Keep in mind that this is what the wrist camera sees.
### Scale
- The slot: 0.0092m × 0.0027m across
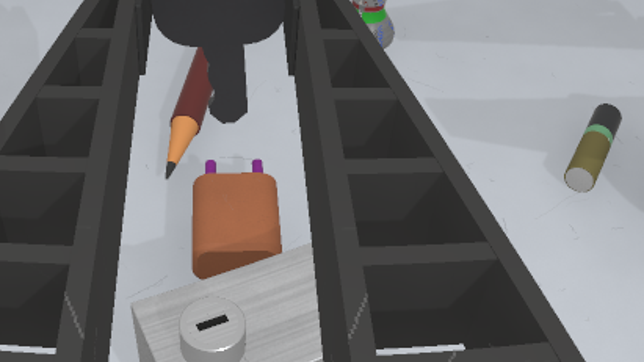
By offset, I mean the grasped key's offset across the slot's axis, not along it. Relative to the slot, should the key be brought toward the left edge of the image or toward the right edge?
It should be brought toward the left edge.
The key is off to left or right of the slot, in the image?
Right
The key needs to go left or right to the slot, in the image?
Left
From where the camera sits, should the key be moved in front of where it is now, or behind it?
behind
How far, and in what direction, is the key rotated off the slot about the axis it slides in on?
23 degrees clockwise
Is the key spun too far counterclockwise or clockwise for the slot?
Clockwise
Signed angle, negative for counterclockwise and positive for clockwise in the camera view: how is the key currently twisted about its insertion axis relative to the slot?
23°
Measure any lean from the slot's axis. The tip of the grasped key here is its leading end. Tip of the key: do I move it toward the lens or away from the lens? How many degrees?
Toward the lens, 2°
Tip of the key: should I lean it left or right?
Left.
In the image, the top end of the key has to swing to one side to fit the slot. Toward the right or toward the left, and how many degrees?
Toward the right, 3°
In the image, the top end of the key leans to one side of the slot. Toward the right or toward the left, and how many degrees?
Toward the left, 3°
